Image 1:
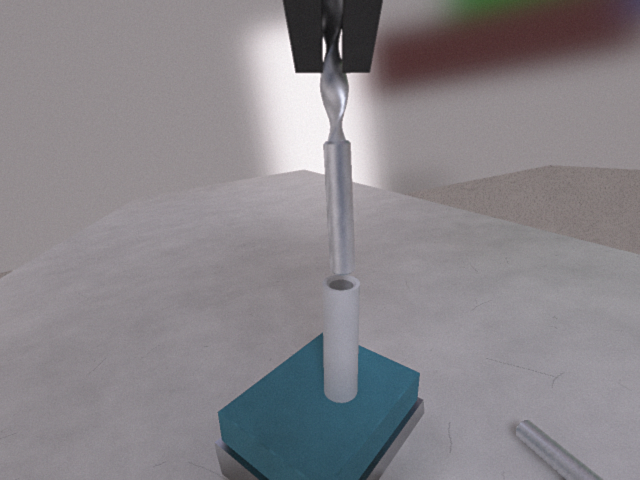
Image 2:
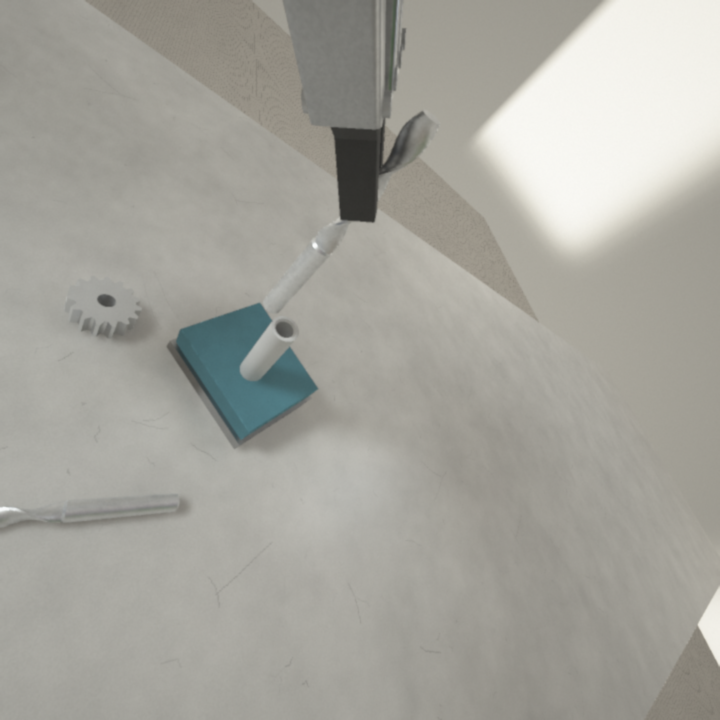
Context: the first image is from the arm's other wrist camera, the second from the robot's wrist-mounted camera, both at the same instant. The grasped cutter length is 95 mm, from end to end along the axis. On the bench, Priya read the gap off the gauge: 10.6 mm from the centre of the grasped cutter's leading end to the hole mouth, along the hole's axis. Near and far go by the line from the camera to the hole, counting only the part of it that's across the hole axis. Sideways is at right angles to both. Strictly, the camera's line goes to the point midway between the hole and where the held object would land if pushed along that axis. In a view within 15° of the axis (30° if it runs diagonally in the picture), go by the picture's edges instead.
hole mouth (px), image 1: (341, 283)
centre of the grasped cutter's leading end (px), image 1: (342, 271)
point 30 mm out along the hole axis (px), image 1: (341, 206)
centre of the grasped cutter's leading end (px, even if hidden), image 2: (271, 306)
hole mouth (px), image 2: (285, 328)
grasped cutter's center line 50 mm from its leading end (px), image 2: (334, 231)
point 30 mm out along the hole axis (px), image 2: (313, 294)
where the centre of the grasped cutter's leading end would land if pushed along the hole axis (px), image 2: (263, 318)
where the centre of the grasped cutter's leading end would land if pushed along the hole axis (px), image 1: (342, 298)

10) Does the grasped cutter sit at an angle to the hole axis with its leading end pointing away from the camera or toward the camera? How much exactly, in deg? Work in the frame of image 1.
toward, 4°

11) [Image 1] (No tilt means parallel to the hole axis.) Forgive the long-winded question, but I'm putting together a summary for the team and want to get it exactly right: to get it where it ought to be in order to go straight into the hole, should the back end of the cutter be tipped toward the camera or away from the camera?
Toward

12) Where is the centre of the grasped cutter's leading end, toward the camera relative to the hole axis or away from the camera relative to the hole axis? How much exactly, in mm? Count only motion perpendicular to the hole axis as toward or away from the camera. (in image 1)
toward, 11 mm

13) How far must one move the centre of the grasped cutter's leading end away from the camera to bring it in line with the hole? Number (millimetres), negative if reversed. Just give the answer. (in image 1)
+11

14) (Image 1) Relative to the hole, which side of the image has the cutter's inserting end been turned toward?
Right

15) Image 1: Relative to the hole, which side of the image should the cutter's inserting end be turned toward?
Left
